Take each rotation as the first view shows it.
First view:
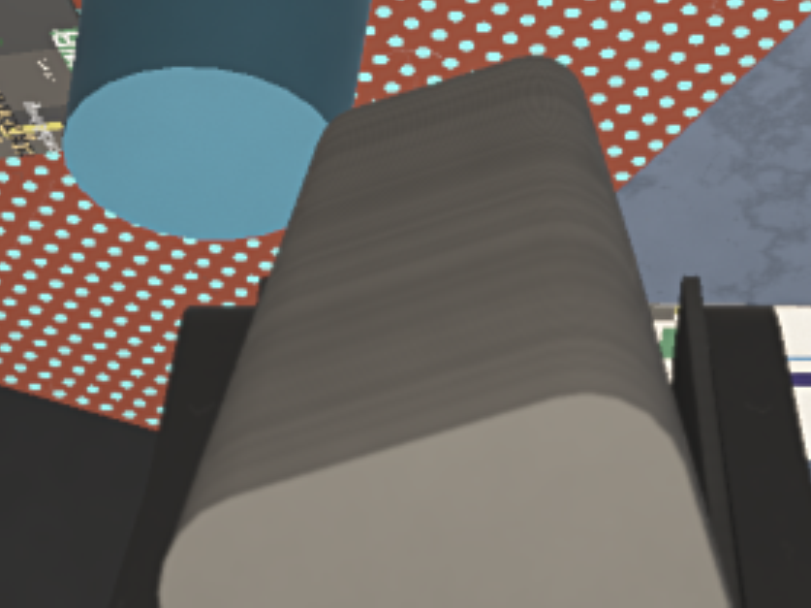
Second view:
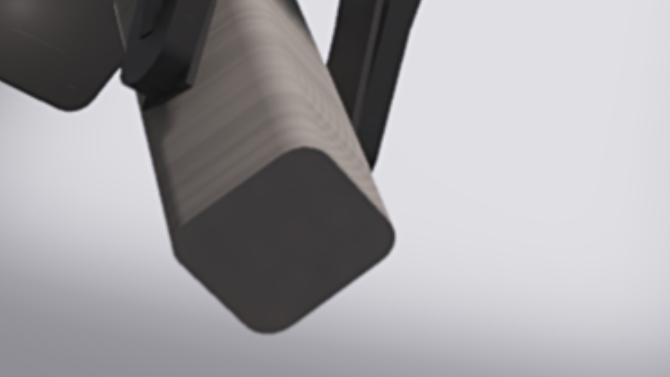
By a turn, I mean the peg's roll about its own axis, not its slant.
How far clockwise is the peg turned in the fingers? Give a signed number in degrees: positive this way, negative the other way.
-17

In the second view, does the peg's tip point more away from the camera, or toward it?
Toward

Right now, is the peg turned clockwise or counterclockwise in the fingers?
Counterclockwise
